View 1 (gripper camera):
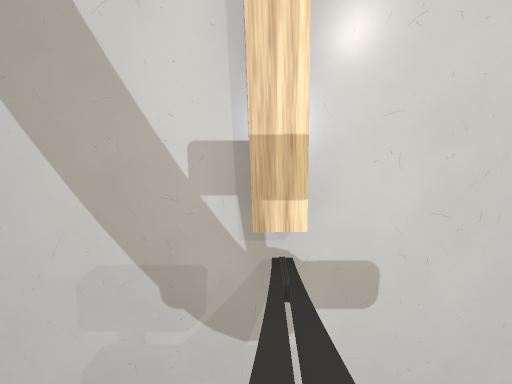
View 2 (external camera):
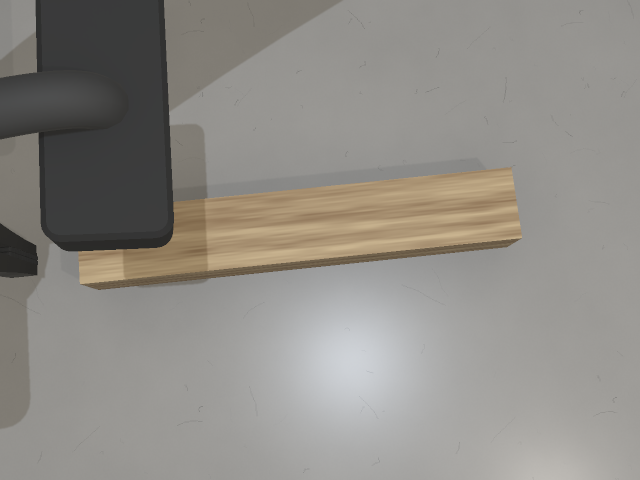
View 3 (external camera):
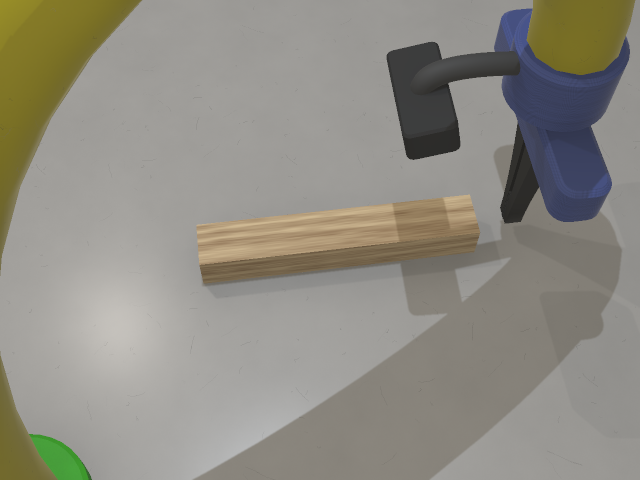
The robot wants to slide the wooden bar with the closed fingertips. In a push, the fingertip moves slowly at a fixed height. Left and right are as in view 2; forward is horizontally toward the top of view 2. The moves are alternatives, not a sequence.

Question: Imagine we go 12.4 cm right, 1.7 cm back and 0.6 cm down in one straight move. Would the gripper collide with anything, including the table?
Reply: Yes

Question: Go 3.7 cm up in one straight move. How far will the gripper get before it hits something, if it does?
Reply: All the way

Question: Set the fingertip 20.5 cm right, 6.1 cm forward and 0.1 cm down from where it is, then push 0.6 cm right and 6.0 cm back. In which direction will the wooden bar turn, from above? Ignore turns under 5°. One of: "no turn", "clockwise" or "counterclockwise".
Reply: clockwise

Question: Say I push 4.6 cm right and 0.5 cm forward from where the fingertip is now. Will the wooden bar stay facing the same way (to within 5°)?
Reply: Yes

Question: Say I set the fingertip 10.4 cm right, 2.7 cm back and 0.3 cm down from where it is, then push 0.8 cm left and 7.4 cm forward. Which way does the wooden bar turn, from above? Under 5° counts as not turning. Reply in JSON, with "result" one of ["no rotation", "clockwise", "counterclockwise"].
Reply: {"result": "clockwise"}

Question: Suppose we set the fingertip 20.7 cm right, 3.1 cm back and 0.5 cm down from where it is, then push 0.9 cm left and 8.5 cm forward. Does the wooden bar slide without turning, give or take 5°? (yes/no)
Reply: no

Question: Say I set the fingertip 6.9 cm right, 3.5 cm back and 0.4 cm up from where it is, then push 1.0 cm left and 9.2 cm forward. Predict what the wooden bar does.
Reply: It slides, and turns clockwise by about 35° (seen from above).

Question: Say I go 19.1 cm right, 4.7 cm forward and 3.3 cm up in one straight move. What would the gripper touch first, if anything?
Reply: The wooden bar

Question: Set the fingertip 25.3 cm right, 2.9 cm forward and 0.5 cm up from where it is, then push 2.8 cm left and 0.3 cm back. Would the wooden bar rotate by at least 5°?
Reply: No.

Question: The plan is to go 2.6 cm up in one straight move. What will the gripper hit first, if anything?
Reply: Nothing

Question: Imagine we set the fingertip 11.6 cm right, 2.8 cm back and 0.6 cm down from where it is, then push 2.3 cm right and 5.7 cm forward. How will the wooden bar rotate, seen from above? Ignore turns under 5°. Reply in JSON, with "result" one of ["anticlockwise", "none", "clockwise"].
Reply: {"result": "none"}

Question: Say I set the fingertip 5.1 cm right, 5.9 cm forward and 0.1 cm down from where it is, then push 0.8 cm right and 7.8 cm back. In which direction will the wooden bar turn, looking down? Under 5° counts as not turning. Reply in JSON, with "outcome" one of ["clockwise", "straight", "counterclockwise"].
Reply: {"outcome": "counterclockwise"}

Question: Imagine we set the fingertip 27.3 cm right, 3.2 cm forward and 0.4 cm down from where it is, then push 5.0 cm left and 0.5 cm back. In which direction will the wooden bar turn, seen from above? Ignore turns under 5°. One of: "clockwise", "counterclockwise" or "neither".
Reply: neither

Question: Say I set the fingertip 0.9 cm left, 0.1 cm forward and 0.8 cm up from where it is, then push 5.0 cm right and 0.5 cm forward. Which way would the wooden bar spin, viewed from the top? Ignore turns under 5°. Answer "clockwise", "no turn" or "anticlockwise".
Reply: no turn

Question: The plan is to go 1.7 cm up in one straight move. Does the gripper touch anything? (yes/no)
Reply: no
